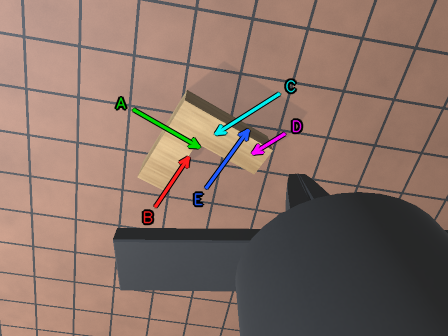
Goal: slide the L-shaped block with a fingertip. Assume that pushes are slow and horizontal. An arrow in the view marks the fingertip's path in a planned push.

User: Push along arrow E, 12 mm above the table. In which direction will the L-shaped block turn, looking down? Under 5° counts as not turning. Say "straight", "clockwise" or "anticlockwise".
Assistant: anticlockwise
